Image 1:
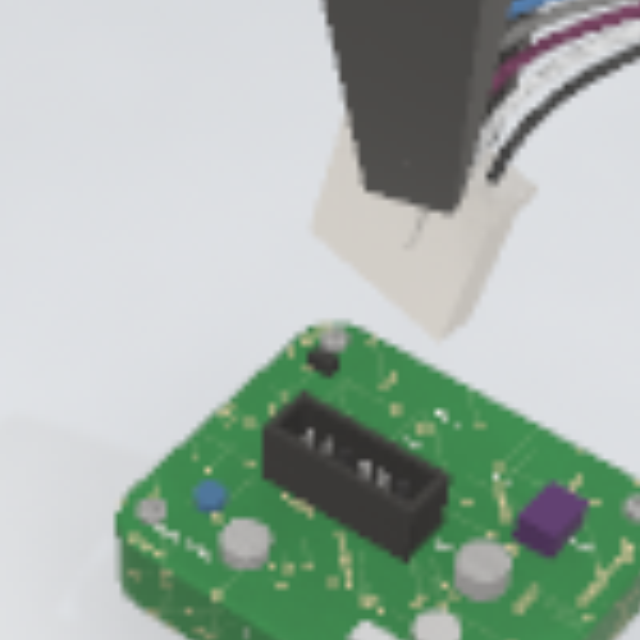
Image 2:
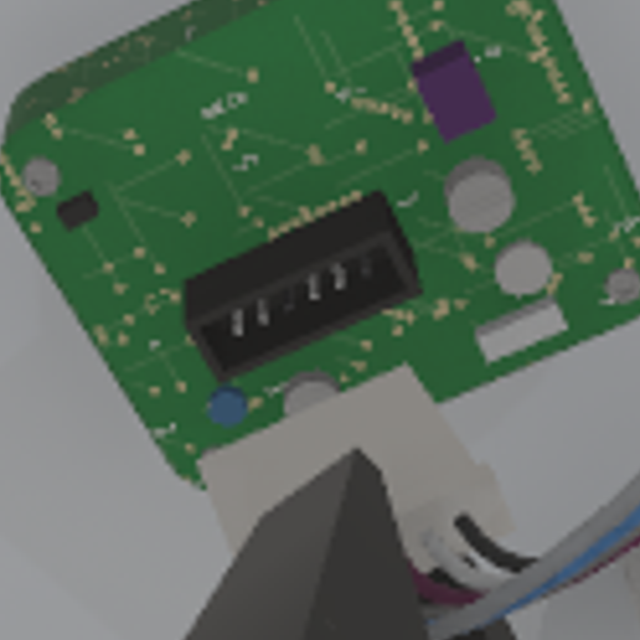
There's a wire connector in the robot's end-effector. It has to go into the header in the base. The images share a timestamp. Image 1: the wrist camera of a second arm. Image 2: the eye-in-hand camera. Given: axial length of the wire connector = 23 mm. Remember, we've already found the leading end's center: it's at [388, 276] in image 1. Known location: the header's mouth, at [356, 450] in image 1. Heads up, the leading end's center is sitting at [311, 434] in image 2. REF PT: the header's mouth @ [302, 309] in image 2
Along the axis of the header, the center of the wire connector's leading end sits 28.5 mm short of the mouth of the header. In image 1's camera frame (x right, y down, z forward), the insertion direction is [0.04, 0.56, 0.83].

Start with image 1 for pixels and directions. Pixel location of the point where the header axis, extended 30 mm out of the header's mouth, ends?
[373, 275]

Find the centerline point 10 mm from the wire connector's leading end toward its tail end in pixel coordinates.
[409, 218]

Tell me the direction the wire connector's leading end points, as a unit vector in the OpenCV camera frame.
[-0.12, 0.44, 0.89]

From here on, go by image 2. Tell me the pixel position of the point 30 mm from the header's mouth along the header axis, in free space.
[317, 464]

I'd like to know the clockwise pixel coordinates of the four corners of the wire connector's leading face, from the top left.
[194, 458], [406, 361], [425, 410], [217, 506]

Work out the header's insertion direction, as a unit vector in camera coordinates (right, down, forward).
[0.00, -0.51, 0.86]

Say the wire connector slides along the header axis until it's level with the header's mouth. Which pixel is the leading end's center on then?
[297, 289]

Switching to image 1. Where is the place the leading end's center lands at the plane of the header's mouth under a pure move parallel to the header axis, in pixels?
[370, 441]

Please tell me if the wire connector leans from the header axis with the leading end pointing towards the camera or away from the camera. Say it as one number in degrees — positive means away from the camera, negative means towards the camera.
6

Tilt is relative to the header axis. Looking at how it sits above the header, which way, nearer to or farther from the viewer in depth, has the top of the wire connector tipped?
Toward the viewer

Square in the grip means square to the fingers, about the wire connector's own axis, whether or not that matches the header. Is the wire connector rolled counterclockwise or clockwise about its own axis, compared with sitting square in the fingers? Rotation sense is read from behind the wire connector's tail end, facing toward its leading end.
clockwise

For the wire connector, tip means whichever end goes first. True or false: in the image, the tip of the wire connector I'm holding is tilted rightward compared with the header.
False

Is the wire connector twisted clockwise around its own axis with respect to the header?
yes

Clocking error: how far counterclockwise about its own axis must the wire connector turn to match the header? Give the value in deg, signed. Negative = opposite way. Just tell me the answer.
5

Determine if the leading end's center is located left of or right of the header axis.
right

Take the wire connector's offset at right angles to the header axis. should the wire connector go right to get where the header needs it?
no

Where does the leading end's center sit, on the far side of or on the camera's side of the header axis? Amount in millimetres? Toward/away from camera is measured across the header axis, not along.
2 mm to the far side

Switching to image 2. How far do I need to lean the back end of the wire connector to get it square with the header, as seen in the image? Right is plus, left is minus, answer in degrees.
-11°

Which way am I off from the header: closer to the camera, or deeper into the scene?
Closer to the camera.

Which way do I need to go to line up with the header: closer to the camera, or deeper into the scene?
Deeper into the scene.
